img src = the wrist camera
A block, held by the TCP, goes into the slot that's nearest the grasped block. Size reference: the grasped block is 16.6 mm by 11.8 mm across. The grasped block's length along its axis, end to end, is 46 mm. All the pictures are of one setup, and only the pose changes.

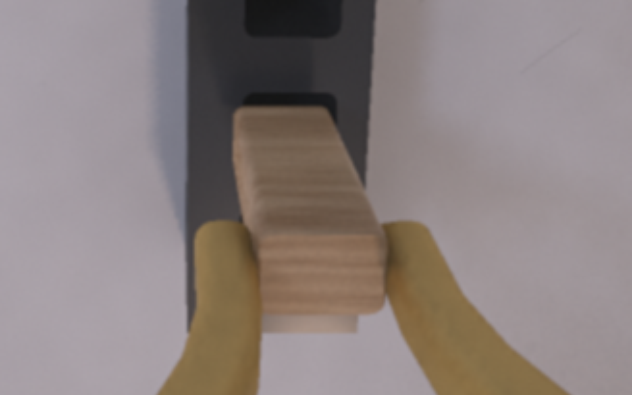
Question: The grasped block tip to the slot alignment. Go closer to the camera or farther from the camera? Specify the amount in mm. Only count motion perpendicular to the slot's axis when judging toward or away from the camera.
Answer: 2 mm farther
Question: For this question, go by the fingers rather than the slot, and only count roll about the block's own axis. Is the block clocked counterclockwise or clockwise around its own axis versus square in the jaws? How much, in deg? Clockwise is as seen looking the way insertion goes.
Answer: 0°
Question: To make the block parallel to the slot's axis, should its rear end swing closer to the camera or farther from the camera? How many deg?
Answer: 1° farther
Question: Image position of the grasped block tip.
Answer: [281, 138]
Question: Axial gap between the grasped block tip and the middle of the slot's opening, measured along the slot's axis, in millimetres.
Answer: 9 mm

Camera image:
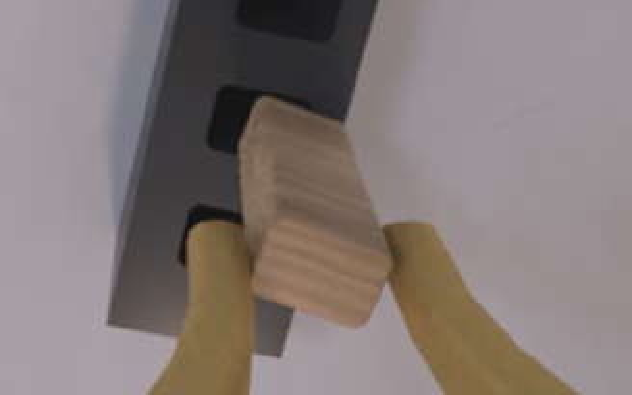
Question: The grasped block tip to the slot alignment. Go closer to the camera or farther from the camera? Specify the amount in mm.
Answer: 3 mm closer
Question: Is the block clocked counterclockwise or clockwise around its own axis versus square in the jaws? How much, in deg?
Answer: 20° clockwise
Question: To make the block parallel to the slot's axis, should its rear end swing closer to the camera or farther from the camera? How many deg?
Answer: 0°
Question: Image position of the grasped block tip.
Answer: [291, 138]
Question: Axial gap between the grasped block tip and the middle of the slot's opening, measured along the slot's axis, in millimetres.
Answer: 2 mm

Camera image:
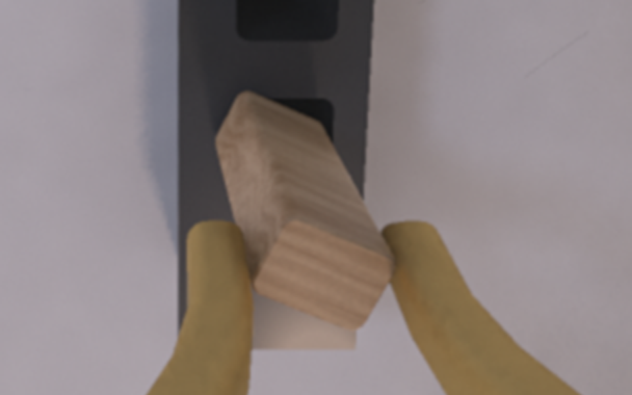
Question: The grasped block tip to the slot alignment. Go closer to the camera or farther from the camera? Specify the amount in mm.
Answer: 1 mm farther
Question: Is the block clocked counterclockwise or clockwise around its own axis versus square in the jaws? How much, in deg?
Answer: 26° clockwise
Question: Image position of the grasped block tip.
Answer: [268, 135]
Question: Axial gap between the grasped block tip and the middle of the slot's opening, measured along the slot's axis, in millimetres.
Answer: 1 mm
